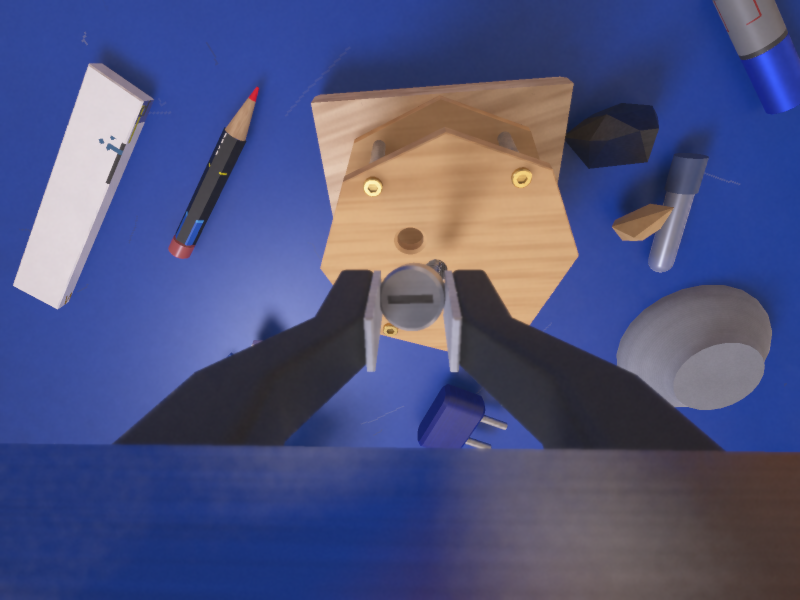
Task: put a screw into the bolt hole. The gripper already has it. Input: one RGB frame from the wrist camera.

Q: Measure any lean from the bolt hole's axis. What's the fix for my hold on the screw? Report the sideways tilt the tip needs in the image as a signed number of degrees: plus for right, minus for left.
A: -8°
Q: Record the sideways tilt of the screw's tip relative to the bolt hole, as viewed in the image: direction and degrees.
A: Right, 8°
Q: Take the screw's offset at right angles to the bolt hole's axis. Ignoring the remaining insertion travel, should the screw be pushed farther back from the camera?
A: No.
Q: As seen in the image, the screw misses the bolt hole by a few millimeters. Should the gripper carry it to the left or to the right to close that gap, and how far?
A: To the left, 9 mm
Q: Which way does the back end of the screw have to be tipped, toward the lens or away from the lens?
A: Away from the lens
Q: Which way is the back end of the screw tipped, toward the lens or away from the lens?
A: Toward the lens
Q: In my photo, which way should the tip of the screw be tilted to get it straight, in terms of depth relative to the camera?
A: Toward the camera
